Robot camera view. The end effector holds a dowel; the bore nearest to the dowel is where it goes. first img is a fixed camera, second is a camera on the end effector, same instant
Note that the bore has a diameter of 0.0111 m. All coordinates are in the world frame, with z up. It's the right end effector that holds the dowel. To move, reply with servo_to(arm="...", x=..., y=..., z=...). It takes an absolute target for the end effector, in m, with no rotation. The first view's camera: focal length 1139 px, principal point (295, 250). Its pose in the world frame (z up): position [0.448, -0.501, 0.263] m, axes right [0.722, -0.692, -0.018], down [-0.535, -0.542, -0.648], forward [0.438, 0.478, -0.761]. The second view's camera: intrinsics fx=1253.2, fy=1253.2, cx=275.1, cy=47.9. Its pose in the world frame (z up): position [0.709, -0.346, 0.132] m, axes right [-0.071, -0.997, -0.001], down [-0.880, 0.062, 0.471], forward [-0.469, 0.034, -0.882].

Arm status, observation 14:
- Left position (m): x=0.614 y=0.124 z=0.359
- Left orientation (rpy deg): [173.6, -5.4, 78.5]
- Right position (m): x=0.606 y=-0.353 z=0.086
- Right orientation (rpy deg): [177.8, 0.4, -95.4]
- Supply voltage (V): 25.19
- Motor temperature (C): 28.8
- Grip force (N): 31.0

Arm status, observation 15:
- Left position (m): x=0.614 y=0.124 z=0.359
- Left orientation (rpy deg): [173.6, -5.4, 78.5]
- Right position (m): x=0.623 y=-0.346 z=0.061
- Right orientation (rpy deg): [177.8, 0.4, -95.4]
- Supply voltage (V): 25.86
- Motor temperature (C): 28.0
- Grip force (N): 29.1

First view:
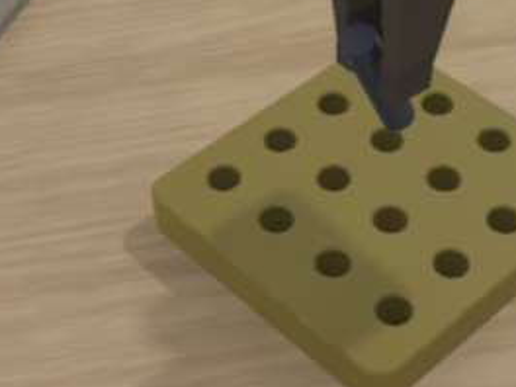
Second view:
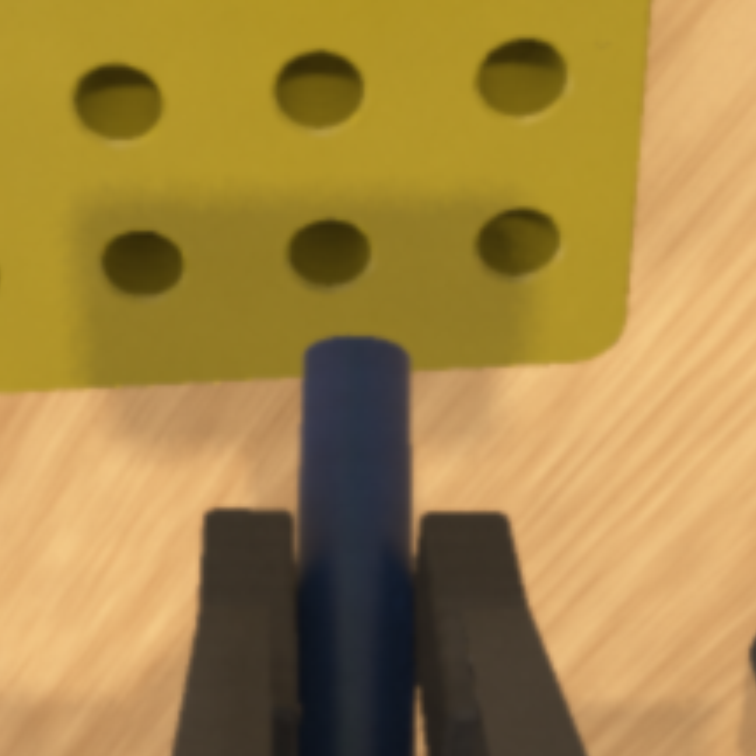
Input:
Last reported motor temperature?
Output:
28.0 C
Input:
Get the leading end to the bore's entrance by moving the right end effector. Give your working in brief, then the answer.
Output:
Now at x=0.623 y=-0.346 z=0.061
Move by x=0.002 y=0.002 z=-0.046
x: 0.623 + 0.002 = 0.625
y: -0.346 + 0.002 = -0.344
z: 0.061 - 0.046 = 0.015
Answer: servo_to(arm="right", x=0.625, y=-0.344, z=0.015)
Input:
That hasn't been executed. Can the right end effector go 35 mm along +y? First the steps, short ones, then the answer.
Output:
Now at x=0.623 y=-0.346 z=0.061
Move by x=0.000 y=0.035 z=0.000
x: 0.623 + 0.000 = 0.623
y: -0.346 + 0.035 = -0.311
z: 0.061 + 0.000 = 0.061
Answer: servo_to(arm="right", x=0.623, y=-0.311, z=0.061)
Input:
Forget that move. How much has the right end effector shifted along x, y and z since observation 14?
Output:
x=0.017 y=0.007 z=-0.025
